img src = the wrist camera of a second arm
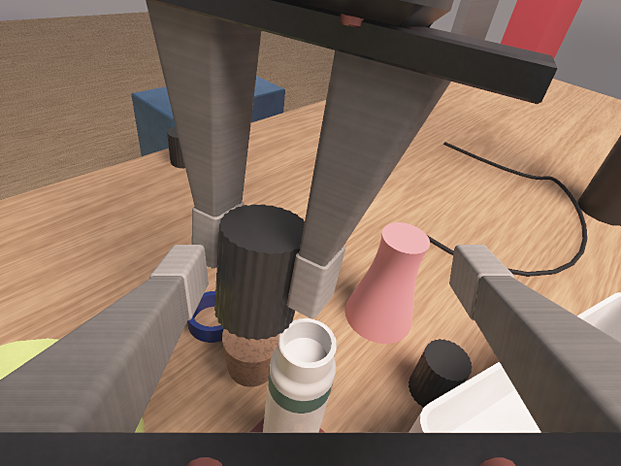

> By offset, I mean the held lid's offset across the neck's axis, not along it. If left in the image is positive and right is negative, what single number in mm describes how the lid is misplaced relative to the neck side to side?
+18.6 mm

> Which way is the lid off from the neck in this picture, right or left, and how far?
Left, 18.6 mm

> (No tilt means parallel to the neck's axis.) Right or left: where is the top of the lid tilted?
right

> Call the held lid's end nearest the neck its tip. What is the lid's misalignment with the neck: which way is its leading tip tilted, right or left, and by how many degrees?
Left, 2.6 degrees

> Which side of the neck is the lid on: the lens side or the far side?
the far side

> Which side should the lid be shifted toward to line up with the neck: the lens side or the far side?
the lens side

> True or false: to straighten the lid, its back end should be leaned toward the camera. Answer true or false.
true

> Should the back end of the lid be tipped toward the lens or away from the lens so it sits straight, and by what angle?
Toward the lens, 7.0°

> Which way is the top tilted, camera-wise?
Away from the camera.
